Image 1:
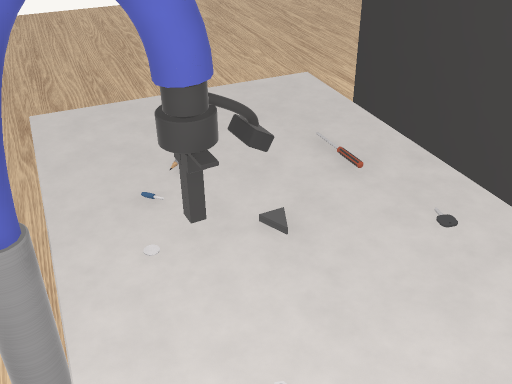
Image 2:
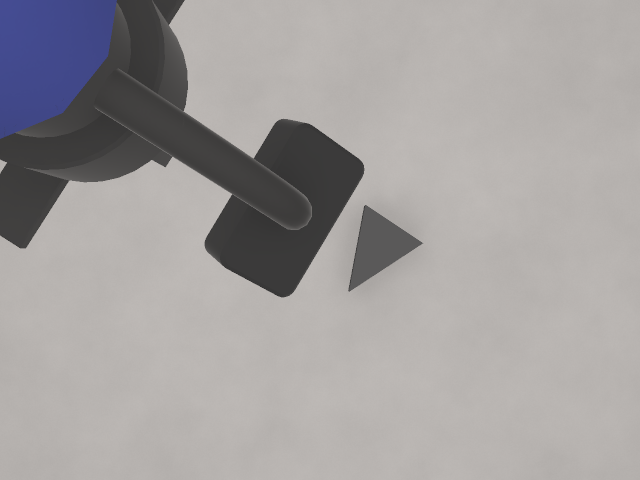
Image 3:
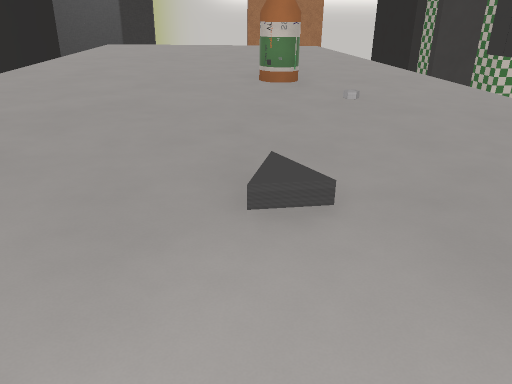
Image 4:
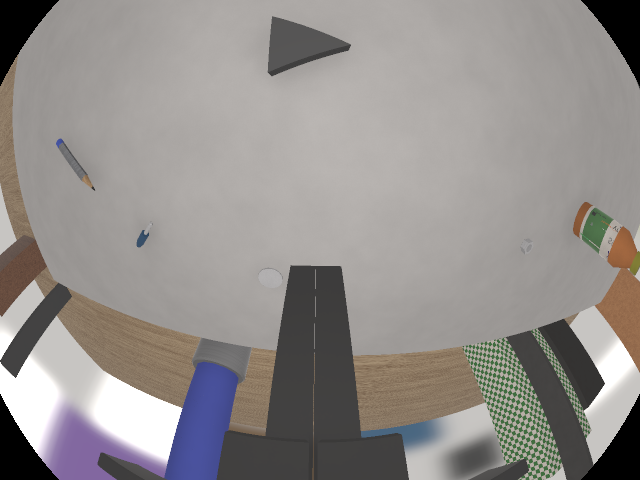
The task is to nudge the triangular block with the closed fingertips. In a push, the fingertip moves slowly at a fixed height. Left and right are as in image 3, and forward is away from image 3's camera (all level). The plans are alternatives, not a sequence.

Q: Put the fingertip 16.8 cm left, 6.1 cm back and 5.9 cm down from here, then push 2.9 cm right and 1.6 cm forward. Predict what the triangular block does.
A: It slides, and turns counterclockwise by about 25° (seen from above).

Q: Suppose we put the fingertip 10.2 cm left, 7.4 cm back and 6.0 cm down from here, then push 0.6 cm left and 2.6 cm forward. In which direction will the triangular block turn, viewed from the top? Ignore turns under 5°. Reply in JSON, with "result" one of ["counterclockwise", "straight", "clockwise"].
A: {"result": "counterclockwise"}

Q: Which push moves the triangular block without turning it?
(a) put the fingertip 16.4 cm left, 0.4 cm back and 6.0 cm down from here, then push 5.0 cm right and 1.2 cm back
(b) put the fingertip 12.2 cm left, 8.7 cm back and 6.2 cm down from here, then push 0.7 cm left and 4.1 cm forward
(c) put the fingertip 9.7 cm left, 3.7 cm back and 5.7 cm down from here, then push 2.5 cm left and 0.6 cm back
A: (b)

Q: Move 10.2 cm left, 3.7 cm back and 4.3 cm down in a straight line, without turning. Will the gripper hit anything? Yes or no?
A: No

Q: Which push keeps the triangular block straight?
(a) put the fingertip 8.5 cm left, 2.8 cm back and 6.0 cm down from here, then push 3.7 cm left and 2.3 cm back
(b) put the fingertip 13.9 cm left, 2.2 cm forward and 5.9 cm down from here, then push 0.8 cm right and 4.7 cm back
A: (b)

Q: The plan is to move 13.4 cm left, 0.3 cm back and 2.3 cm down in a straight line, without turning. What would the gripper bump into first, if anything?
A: Nothing
